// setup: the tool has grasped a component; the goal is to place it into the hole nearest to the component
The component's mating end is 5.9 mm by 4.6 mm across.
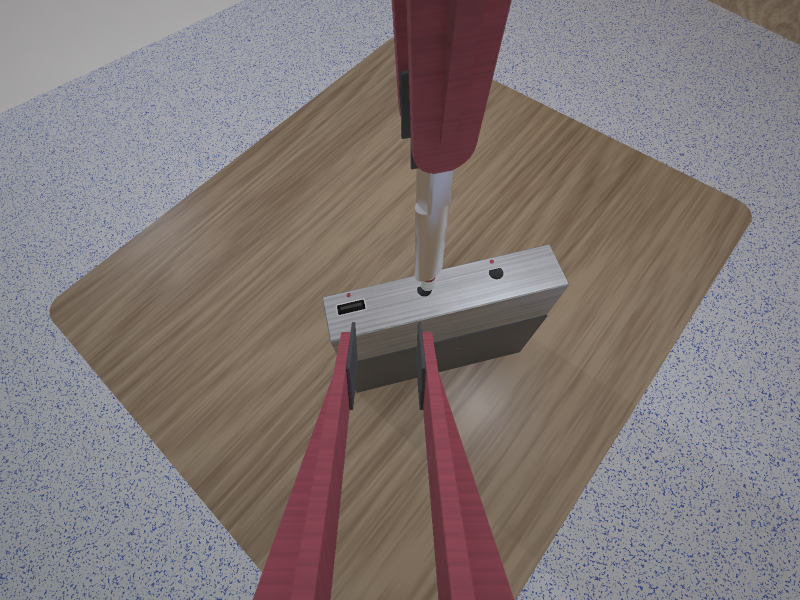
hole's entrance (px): (424, 289)
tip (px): (427, 285)
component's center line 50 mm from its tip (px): (432, 211)
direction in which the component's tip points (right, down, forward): [0.05, 0.42, 0.90]
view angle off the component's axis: 27°
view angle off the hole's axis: 27°
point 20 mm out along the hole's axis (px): (425, 267)
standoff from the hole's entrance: 11.2 mm
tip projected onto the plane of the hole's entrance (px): (426, 296)

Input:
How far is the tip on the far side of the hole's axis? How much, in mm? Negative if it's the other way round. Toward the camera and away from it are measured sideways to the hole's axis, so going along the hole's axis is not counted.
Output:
-3.3

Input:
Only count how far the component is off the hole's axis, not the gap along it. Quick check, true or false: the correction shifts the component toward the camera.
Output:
False

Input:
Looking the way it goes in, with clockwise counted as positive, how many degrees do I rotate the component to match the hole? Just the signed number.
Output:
+22

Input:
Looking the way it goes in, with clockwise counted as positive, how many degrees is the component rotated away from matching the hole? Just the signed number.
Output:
-22

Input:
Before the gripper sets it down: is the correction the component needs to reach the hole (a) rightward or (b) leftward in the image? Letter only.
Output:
b

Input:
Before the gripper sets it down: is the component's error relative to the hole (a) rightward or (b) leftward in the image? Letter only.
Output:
a
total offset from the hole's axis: 3.6 mm
